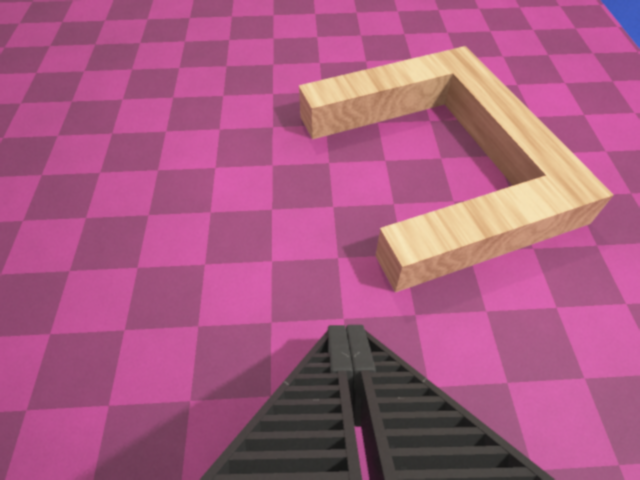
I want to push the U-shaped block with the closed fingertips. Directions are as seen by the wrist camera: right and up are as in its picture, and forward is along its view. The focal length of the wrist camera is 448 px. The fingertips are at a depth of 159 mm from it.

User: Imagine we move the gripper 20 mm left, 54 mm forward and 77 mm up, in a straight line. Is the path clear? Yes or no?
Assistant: Yes

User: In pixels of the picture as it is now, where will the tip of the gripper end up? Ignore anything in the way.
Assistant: (296, 159)

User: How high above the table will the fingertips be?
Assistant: 14 mm
